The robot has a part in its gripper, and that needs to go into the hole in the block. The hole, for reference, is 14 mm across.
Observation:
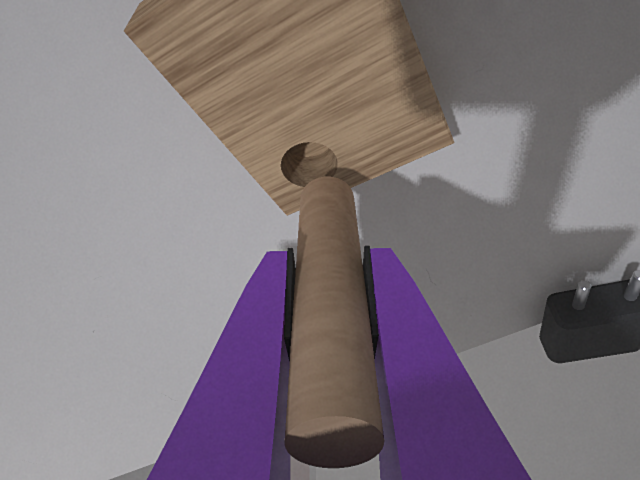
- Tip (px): (327, 200)
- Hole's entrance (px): (309, 165)
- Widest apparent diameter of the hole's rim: 57 px
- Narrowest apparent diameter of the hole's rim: 45 px
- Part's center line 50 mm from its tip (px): (332, 382)
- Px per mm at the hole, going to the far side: 3.2
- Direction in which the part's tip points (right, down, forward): [0.00, -0.60, 0.80]
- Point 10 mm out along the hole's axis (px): (310, 193)
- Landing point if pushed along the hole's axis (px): (324, 173)
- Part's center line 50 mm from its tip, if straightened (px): (345, 414)
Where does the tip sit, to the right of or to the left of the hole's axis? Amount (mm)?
Right, 3.7 mm
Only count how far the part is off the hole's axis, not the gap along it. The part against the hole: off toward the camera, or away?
away
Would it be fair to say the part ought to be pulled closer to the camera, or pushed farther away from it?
pulled
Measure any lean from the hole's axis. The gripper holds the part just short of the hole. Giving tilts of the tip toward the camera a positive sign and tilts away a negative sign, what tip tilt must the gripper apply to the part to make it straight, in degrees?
+12°
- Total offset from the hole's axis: 4.7 mm
